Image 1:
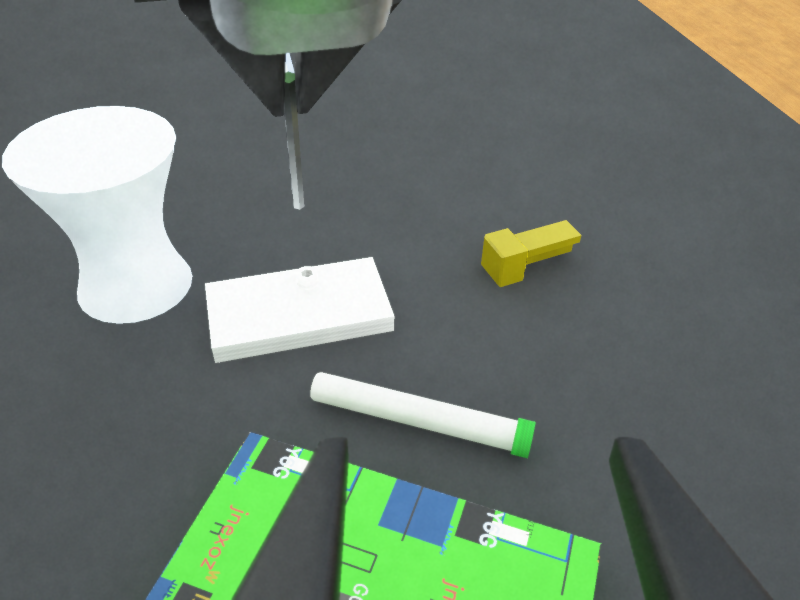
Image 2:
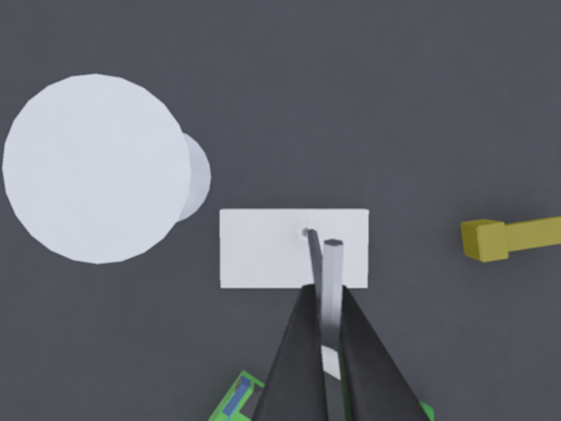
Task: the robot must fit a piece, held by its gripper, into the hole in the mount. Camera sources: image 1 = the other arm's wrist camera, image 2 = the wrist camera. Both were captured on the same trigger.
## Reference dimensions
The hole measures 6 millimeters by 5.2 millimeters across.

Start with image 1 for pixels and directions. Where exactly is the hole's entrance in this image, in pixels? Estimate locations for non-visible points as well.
(306, 273)

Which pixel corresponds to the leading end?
(298, 205)

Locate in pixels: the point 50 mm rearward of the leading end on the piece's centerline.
(291, 120)

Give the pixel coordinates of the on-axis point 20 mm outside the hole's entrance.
(303, 240)

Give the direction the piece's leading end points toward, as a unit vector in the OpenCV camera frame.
[-0.06, 0.55, 0.84]

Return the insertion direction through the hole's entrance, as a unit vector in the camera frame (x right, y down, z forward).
[-0.02, 0.73, 0.69]

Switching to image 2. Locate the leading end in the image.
(311, 233)

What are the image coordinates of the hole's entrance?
(306, 232)

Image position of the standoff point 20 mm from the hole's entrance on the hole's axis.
(309, 237)

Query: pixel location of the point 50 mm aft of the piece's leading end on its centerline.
(321, 289)

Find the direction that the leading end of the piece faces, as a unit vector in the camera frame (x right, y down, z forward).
[0.02, -0.30, 0.95]

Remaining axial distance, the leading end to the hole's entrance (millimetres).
36.6 mm

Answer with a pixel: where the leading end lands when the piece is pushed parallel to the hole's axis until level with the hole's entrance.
(306, 225)

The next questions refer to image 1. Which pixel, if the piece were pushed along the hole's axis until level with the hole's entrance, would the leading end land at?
(304, 268)

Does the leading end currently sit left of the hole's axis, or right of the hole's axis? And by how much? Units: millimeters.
Left, 0.7 mm

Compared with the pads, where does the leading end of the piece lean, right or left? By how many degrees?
Right, 1 degree

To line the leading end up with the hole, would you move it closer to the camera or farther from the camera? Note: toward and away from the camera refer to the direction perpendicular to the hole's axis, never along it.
Closer

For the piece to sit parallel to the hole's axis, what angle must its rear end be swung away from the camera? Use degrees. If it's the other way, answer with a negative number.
14
